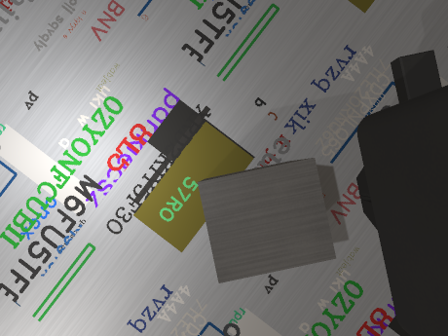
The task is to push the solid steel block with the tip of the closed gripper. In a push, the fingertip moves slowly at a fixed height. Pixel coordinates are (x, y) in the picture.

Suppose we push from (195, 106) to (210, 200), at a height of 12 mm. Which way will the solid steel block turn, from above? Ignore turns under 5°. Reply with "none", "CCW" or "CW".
CCW
